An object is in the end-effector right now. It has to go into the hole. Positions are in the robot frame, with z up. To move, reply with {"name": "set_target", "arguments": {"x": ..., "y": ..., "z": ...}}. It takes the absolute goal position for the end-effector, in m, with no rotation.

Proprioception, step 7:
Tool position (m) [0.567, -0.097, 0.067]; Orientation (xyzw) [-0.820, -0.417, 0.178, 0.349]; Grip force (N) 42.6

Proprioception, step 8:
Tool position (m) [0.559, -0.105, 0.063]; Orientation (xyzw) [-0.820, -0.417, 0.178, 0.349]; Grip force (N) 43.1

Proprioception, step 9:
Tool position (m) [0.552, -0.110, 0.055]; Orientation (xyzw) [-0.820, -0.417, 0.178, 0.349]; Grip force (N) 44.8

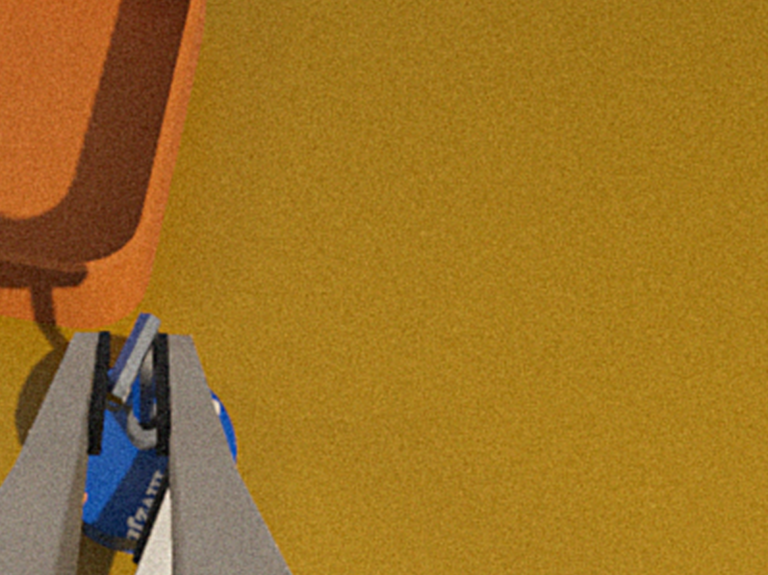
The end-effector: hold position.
{"name": "set_target", "arguments": {"x": 0.552, "y": -0.110, "z": 0.055}}
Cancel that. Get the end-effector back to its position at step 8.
{"name": "set_target", "arguments": {"x": 0.559, "y": -0.105, "z": 0.063}}
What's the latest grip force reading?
44.8 N
